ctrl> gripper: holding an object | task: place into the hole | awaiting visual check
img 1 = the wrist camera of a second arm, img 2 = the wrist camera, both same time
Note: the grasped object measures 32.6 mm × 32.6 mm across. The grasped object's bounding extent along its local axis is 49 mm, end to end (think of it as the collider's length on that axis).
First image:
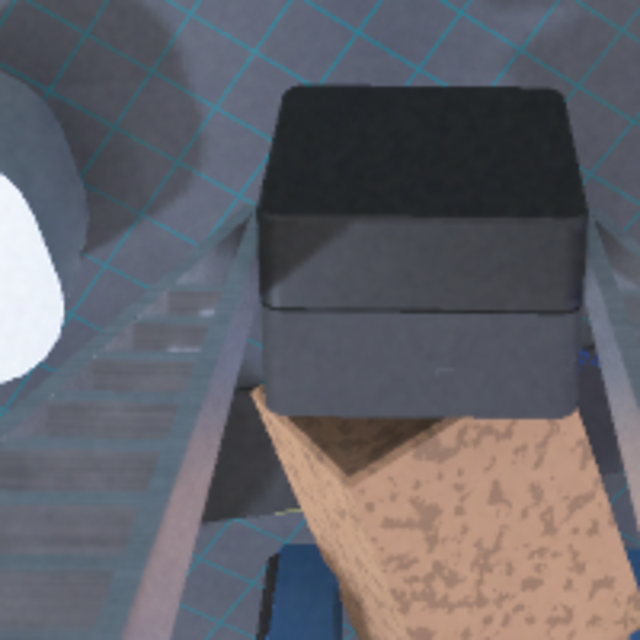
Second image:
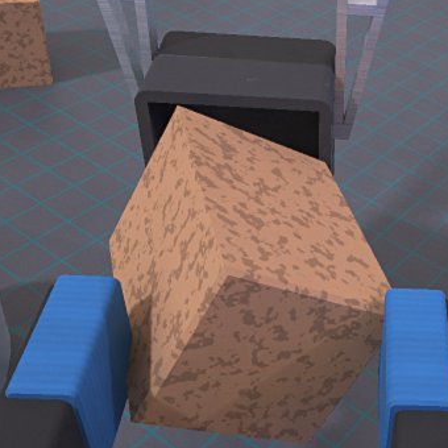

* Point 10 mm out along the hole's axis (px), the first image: [420, 392]
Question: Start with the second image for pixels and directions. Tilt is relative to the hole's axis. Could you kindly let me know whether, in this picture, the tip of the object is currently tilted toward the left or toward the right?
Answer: The tip is tilted toward the left.
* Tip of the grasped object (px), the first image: [397, 370]
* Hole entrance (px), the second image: [239, 176]
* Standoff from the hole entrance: 7.0 mm
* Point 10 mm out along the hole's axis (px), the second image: [232, 205]
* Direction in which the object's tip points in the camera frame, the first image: [-0.31, -0.88, -0.35]
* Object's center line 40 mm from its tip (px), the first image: [483, 594]
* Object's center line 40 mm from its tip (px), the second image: [260, 331]
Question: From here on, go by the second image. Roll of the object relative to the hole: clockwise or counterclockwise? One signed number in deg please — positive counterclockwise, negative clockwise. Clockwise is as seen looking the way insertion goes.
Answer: -30
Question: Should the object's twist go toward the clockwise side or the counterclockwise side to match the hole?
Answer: counterclockwise
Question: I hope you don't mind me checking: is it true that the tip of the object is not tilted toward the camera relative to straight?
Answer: Yes
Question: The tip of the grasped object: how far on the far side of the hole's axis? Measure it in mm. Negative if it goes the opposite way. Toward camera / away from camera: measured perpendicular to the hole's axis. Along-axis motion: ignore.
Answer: +1.5
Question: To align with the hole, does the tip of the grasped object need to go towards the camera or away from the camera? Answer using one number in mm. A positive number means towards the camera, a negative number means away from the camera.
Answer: +1.5
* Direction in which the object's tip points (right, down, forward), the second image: [-0.34, -0.61, 0.71]
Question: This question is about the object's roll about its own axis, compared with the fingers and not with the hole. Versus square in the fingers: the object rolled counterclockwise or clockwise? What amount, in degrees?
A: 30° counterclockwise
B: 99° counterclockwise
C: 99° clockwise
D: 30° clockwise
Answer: D
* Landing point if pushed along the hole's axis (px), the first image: [397, 326]
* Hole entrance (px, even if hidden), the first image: [421, 330]
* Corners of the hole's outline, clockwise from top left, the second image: [147, 101], [319, 111], [317, 241], [167, 234]
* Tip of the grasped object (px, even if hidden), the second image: [218, 198]
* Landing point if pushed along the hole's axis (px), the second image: [223, 178]
